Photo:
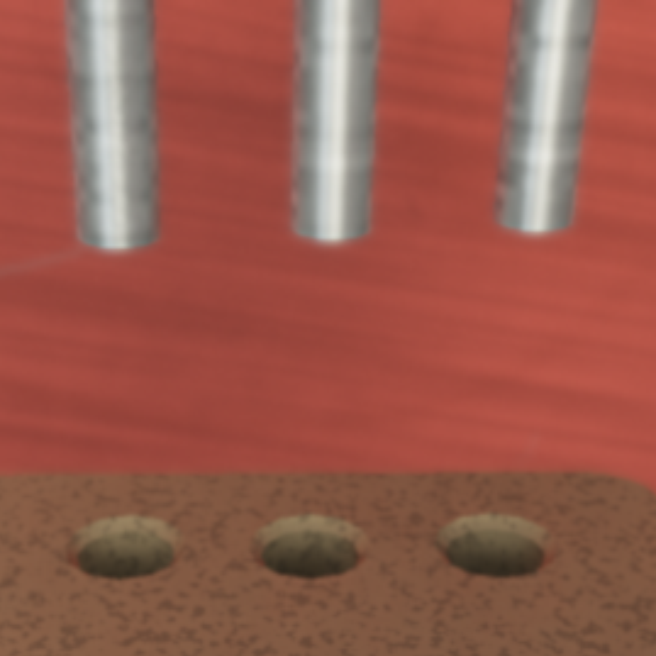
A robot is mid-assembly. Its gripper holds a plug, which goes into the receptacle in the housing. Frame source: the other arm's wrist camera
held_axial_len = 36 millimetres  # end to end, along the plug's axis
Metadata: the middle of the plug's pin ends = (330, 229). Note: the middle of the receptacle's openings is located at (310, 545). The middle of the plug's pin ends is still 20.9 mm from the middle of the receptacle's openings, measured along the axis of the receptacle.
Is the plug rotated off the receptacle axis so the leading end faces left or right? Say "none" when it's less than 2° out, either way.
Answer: none
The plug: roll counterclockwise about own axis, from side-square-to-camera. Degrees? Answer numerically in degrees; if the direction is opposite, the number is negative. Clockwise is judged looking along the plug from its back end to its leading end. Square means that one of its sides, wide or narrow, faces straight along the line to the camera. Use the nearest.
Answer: 13
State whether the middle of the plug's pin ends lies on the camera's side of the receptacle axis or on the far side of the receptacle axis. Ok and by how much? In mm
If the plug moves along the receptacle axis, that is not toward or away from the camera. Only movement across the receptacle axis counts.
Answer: far side, 0.3 mm
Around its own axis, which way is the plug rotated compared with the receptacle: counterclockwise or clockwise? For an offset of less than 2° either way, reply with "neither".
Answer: counterclockwise
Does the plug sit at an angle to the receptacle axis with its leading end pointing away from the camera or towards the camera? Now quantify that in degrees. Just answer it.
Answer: towards, 5°
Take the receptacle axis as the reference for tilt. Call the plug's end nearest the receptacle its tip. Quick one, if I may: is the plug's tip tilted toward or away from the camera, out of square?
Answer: Toward
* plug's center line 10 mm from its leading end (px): (336, 40)
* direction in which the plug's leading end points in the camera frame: [-0.01, 0.86, 0.51]
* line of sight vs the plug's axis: 75°
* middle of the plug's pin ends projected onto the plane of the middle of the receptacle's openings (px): (328, 543)
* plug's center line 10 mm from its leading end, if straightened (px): (332, 43)
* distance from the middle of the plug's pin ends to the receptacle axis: 1.2 mm
